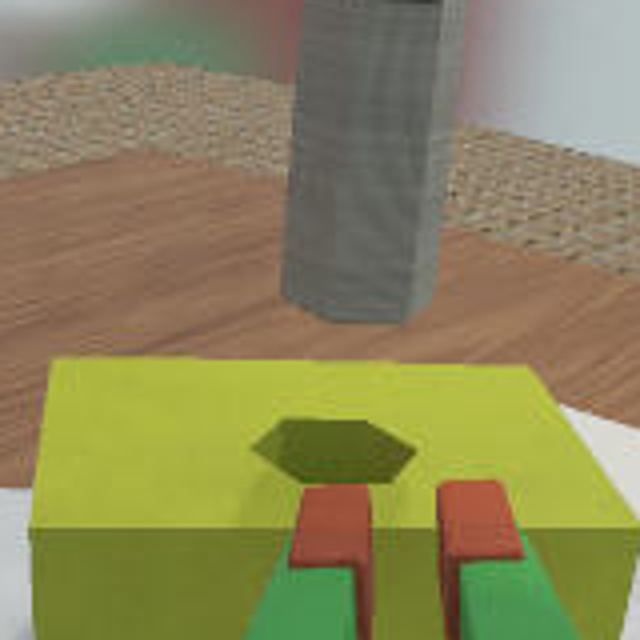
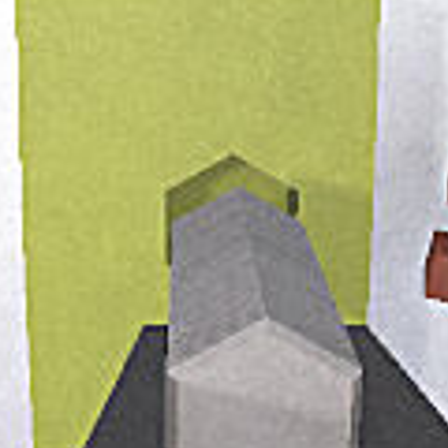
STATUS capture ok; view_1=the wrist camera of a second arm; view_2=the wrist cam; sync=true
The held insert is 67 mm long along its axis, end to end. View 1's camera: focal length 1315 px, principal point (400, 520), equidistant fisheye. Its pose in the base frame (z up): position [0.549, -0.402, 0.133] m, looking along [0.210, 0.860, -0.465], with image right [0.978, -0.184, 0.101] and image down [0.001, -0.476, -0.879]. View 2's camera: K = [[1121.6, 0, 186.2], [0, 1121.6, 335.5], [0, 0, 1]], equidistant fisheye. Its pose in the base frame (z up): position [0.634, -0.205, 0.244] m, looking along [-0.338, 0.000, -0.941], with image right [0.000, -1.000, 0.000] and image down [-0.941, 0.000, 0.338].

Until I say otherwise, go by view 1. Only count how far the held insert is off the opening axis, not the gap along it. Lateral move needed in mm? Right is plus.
-1.4 mm

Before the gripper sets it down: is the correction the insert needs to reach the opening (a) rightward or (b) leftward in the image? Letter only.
b

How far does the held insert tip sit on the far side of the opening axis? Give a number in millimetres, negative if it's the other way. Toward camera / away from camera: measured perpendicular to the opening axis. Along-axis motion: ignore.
0.4
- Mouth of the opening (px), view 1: (334, 449)
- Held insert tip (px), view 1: (356, 304)
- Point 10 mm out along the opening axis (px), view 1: (339, 392)
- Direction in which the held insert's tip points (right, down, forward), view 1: [-0.10, 0.88, 0.47]
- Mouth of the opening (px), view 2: (231, 228)
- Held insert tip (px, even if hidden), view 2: (236, 256)
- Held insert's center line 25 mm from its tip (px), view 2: (244, 304)
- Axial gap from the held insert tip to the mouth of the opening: 24.7 mm
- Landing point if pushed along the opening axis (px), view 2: (231, 220)
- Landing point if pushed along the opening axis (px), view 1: (343, 449)

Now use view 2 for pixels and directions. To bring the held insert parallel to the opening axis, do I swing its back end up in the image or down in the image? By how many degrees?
0°
